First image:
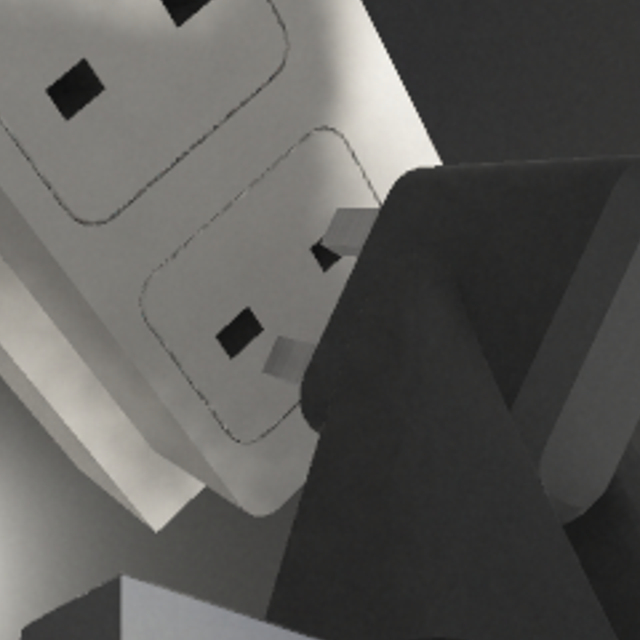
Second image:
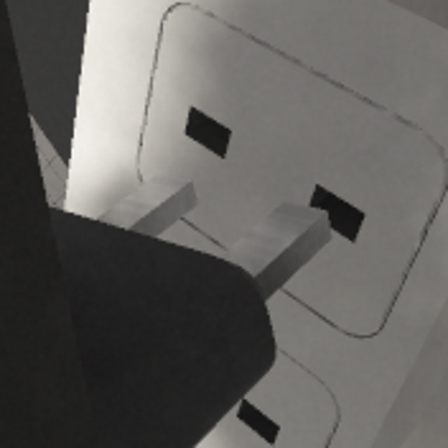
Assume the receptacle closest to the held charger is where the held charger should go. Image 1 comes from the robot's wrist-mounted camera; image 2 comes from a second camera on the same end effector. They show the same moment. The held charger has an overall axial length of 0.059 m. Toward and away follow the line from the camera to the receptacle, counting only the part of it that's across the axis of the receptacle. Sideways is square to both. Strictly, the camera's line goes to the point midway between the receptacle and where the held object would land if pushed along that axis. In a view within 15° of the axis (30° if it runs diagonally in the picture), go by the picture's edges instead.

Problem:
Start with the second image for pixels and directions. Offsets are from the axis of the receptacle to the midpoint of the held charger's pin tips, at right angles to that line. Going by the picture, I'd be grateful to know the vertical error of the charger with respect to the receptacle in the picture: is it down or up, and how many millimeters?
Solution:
Down, 1.1 mm

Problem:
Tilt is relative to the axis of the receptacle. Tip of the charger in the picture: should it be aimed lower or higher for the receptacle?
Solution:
lower

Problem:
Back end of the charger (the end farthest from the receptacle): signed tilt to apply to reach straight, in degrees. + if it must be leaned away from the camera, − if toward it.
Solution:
-4°

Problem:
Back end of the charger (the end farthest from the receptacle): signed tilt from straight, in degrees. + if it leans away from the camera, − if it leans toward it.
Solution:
4°

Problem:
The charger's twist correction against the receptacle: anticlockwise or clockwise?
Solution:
The twist correction is clockwise.
